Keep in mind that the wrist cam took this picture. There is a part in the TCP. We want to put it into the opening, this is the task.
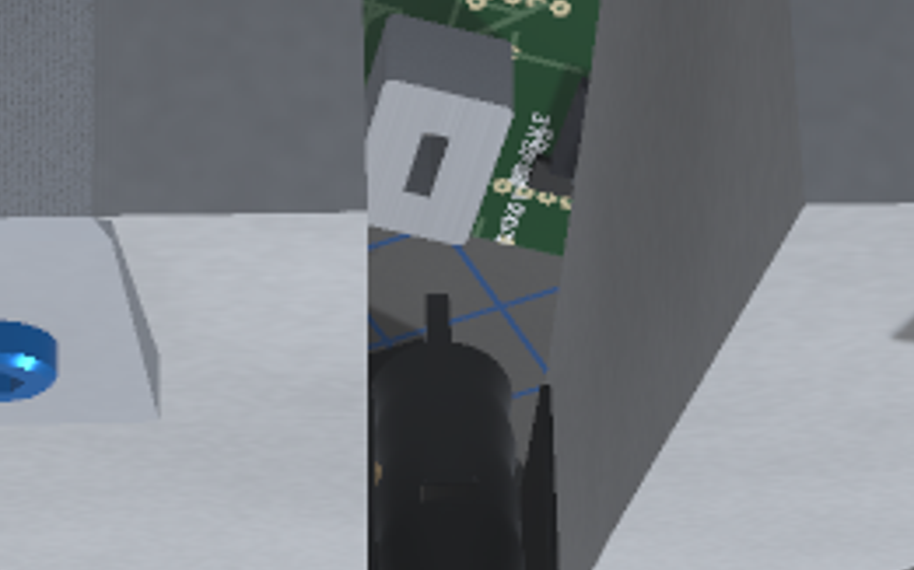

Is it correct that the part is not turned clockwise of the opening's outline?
Yes

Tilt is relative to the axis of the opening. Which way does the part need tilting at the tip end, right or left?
Right

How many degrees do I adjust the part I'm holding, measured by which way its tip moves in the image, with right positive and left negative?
3°

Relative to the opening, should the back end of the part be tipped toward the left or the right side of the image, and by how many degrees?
Toward the left side, 3 degrees

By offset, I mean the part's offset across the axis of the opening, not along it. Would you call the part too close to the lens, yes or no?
Yes

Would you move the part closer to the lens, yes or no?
No

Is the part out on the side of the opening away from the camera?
No

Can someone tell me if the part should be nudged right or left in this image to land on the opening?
It should be nudged left.

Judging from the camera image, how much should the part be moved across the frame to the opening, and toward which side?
1.2 mm toward the left
